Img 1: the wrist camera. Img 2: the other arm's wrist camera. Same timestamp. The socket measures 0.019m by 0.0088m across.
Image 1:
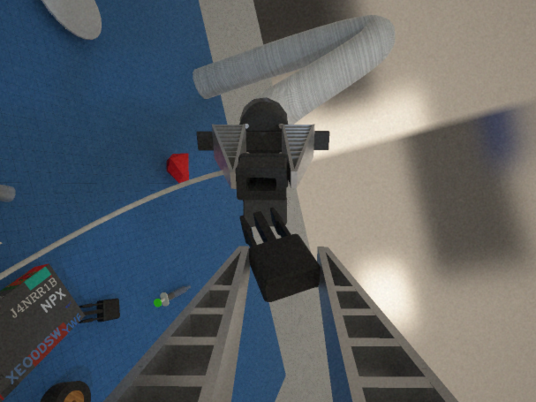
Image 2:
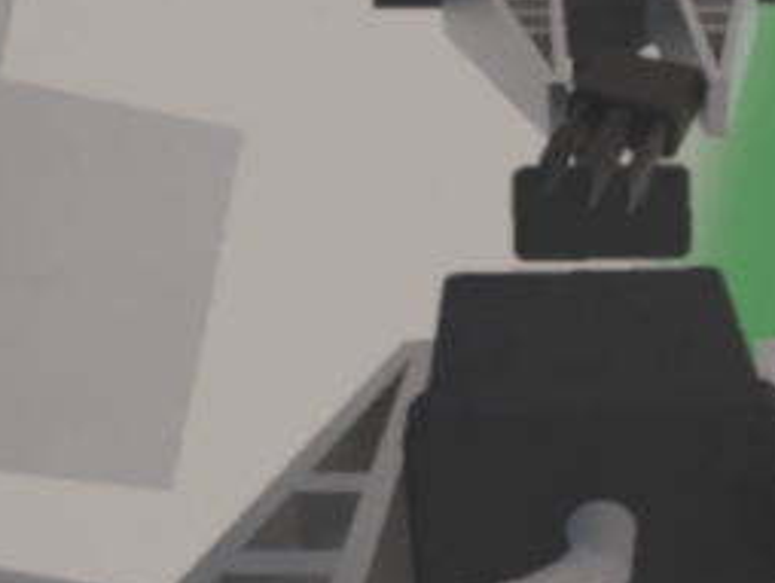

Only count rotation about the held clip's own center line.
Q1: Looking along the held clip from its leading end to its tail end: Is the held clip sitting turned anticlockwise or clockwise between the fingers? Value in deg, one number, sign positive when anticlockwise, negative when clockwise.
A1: -6

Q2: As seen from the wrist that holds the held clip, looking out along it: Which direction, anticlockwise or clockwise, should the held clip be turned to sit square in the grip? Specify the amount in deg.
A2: Clockwise, 6 degrees

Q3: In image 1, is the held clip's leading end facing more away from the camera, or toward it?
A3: Away
